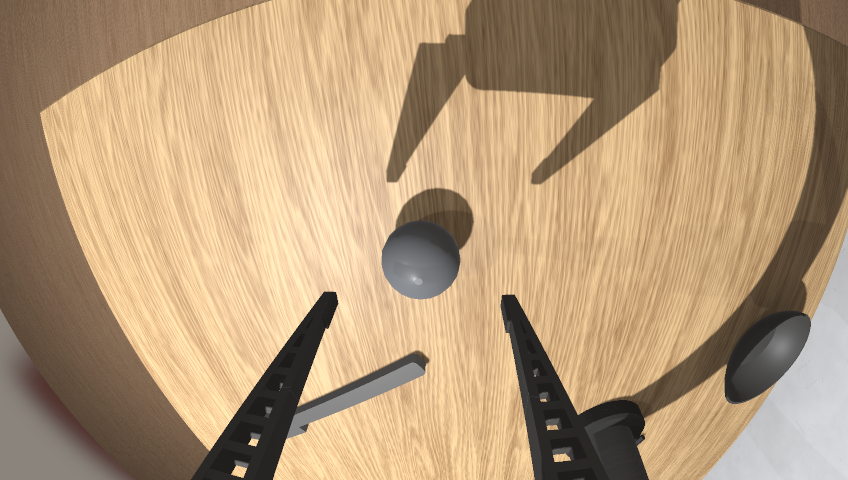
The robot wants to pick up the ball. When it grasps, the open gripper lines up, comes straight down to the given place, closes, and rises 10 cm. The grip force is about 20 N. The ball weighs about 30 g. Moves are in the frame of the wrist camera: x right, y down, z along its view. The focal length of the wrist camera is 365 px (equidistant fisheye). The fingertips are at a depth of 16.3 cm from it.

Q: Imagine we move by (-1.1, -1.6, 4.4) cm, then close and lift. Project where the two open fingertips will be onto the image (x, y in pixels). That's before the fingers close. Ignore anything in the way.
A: (336, 258) and (466, 260)

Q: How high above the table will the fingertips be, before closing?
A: 2.7 cm

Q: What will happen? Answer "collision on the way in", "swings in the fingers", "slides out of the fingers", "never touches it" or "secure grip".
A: secure grip

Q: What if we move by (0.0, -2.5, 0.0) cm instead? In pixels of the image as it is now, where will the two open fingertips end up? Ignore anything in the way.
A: (336, 244) and (501, 246)

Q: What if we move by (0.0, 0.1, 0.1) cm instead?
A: (338, 299) and (500, 302)

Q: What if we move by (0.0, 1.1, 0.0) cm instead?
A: (338, 319) and (500, 323)

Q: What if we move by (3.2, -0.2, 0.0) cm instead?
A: (406, 294) and (567, 293)
